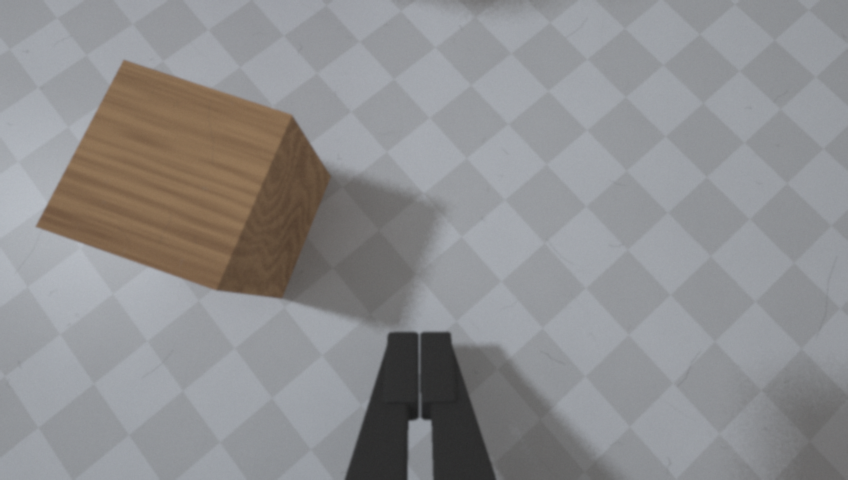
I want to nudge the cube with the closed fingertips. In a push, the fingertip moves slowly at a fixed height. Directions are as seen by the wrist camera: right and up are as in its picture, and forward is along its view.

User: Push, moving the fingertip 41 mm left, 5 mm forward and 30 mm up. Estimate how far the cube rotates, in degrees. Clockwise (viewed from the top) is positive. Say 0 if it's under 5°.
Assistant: 0

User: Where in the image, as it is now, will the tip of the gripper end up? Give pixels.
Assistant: (259, 219)

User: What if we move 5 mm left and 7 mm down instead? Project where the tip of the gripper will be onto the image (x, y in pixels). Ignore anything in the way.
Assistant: (399, 368)
